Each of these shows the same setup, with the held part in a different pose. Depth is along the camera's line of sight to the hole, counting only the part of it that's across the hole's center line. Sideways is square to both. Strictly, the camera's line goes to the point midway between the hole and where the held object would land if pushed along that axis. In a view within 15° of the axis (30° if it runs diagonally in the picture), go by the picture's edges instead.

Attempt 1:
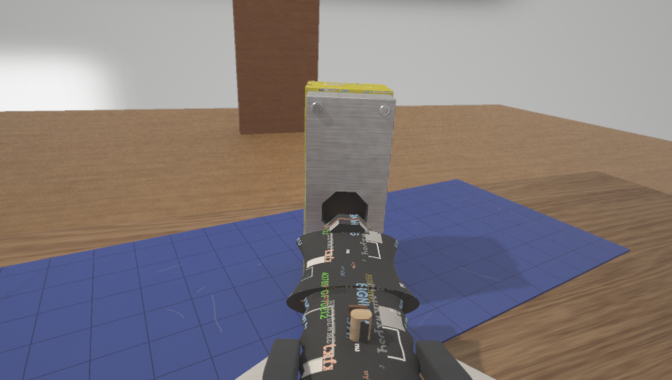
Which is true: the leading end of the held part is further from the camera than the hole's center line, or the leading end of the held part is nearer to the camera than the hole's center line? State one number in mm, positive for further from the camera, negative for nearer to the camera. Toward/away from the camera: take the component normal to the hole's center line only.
0.0

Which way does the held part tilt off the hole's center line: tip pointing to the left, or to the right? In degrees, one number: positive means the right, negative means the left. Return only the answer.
0.0

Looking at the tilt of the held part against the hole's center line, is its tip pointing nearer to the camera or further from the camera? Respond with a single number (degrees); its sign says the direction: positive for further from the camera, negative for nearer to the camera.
0.0
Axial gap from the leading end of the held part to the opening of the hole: 25.3 mm

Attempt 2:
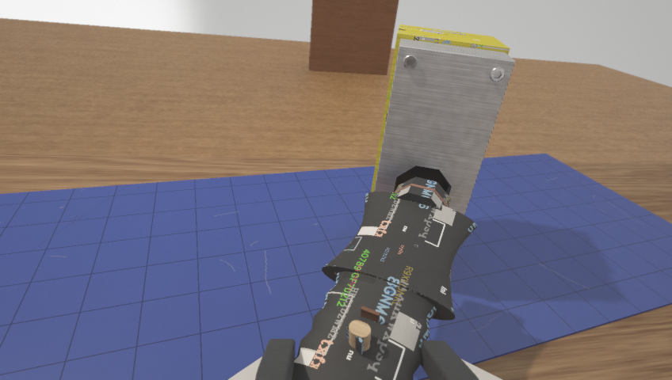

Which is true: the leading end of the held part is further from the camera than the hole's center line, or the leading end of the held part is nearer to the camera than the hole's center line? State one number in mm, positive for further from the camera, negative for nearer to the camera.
-3.1

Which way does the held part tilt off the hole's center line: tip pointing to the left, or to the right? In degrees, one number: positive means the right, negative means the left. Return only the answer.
16.5

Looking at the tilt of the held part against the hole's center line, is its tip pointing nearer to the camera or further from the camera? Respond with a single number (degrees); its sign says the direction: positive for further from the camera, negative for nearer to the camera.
-9.1
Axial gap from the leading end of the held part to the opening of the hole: 11.7 mm

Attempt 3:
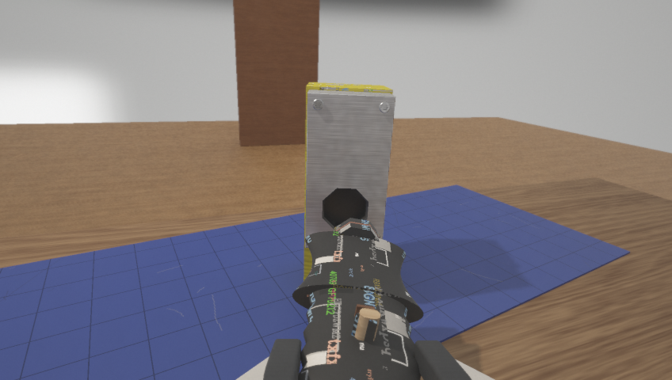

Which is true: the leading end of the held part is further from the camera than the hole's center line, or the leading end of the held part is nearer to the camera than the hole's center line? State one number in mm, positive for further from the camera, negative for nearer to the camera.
5.2

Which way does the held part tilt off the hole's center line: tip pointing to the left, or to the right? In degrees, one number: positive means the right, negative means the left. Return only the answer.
2.8

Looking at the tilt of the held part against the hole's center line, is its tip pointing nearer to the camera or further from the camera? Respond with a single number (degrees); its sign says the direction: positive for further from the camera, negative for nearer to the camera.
0.4
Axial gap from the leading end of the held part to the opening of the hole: 27.1 mm

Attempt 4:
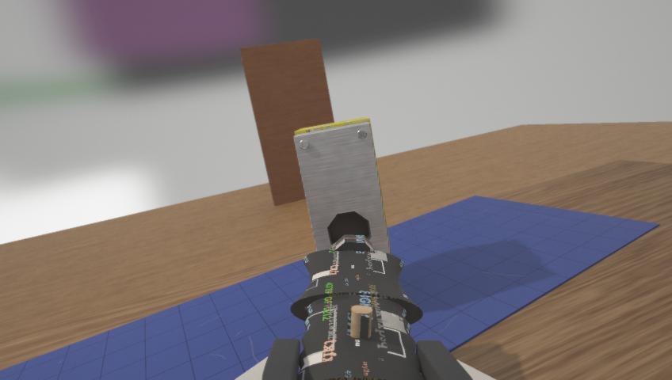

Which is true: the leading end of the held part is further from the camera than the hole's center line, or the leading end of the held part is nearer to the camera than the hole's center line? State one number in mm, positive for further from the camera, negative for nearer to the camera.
-1.6

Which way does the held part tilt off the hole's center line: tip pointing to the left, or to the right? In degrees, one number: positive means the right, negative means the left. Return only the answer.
0.0

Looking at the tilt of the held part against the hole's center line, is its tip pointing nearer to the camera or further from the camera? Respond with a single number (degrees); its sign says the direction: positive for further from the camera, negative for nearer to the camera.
0.0
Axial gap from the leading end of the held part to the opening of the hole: 41.0 mm

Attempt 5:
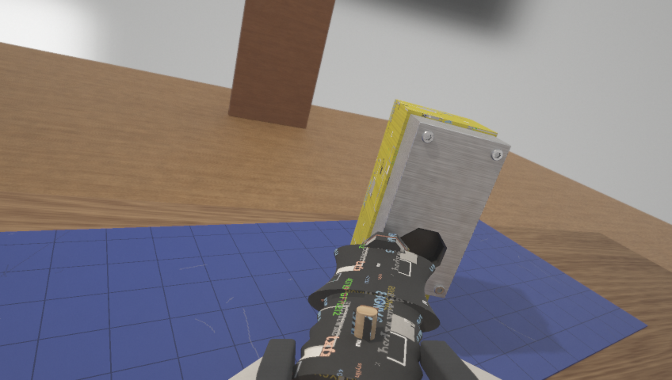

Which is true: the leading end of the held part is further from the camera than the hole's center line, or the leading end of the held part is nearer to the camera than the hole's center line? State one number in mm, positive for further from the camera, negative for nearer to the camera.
-7.9

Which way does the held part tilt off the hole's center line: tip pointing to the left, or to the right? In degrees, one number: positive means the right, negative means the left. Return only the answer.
10.2

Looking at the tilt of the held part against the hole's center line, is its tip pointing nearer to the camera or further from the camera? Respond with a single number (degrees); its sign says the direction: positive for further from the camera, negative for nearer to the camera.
11.8
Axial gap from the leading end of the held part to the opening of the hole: 3.6 mm

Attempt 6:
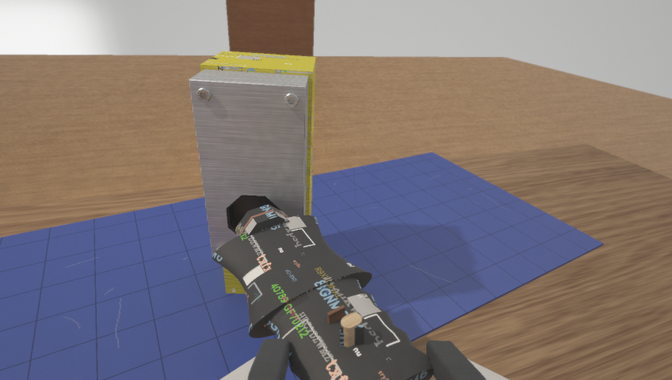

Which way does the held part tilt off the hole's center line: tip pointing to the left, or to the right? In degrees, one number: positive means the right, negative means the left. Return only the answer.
-28.9
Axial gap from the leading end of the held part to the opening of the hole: 6.5 mm

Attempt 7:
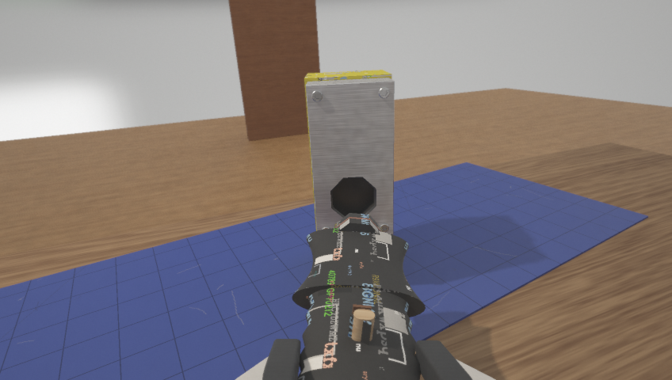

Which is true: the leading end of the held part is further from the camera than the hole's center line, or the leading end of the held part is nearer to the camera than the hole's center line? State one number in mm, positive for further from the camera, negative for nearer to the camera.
6.0

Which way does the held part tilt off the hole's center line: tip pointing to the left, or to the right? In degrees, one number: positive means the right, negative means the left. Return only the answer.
3.6
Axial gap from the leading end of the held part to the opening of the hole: 30.6 mm

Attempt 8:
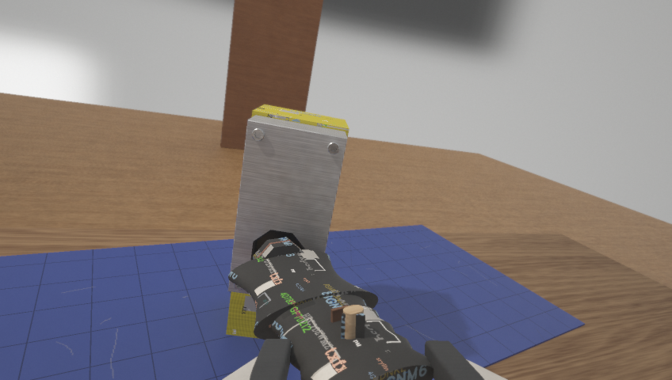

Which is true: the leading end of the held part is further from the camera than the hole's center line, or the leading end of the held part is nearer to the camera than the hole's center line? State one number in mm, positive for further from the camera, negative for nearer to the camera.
0.2

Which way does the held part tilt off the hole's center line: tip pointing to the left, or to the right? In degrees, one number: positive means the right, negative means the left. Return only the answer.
-22.6

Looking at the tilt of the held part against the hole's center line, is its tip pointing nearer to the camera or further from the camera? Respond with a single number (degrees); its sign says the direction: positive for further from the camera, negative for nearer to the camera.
10.7
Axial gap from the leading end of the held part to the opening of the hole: 5.1 mm
